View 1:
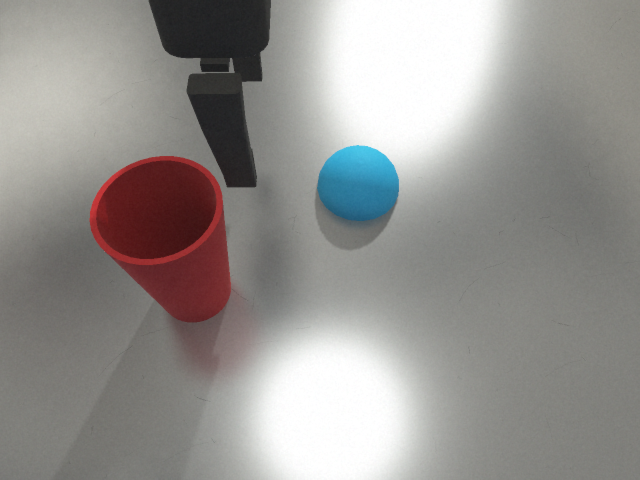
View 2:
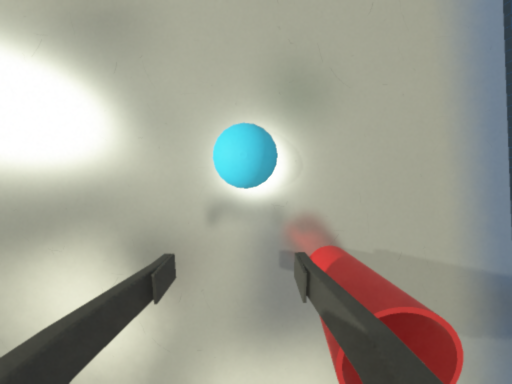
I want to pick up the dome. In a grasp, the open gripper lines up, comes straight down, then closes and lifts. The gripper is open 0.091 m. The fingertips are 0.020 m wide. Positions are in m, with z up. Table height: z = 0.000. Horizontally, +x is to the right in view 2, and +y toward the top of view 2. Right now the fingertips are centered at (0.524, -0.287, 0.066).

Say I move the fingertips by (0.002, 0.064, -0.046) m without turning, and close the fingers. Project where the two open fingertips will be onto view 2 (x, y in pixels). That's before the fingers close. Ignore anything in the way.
(193, 178) and (288, 177)

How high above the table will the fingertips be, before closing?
0.020 m

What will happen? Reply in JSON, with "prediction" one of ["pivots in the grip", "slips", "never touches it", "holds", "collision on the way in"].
{"prediction": "slips"}

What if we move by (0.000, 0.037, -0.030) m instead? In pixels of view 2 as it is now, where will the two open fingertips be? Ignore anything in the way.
(187, 210) and (288, 209)

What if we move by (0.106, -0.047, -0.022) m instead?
(304, 302) and (404, 301)

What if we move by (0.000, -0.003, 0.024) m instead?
(160, 288) and (300, 287)
